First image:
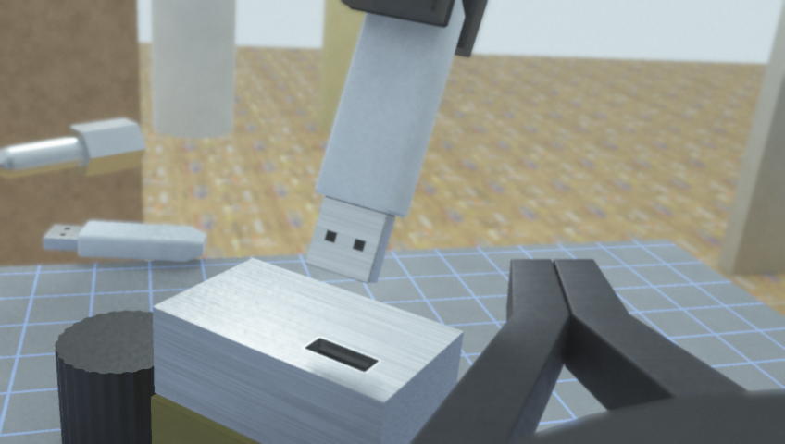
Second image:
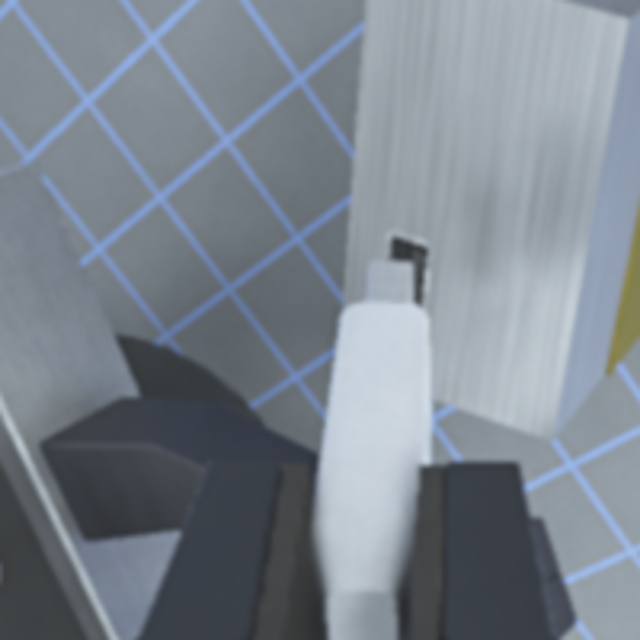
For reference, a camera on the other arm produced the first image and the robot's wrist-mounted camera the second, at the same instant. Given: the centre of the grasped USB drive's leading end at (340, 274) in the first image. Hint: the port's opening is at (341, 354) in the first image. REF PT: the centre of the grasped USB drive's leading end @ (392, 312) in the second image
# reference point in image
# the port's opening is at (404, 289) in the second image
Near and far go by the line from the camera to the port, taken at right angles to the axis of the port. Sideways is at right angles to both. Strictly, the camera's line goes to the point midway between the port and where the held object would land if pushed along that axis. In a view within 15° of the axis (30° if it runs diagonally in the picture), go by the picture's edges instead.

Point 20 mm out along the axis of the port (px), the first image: (349, 245)
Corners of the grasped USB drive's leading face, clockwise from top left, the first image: (303, 263), (314, 264), (377, 284), (367, 284)
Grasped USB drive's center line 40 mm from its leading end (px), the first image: (406, 46)
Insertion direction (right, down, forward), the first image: [-0.08, 0.93, 0.36]
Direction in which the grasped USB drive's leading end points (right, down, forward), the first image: [-0.28, 0.96, -0.01]
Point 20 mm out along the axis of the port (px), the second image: (321, 362)
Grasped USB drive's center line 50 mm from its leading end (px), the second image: (366, 609)
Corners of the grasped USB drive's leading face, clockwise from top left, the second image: (368, 260), (412, 260), (415, 362), (374, 362)
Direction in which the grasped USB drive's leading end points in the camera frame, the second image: [-0.03, -0.65, 0.76]
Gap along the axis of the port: 12.2 mm
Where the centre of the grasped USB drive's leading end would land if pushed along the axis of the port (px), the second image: (440, 269)
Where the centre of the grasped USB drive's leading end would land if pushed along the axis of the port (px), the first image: (336, 337)
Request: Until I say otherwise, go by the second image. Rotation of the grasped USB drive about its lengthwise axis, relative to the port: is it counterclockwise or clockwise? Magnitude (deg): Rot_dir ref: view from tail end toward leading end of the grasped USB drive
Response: Counterclockwise, 7 degrees
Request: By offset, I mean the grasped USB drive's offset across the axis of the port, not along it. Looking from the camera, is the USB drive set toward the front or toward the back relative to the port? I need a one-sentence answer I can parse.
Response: It is set toward the front.
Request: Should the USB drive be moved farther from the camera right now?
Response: Yes
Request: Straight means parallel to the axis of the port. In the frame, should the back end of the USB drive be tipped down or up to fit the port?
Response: up
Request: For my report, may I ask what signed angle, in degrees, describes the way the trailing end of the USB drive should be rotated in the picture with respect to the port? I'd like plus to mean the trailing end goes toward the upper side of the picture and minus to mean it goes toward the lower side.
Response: +19°
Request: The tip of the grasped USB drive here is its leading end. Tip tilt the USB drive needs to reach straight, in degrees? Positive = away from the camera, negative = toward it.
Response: -15°
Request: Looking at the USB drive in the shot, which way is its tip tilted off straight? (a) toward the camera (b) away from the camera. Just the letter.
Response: b
